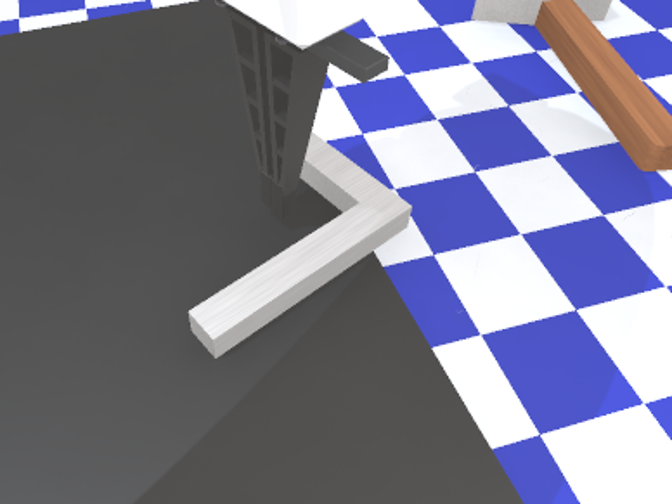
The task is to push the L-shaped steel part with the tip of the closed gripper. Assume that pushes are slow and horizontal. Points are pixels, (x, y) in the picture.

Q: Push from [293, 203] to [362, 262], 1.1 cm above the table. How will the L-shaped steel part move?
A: It slides along with almost no turn.
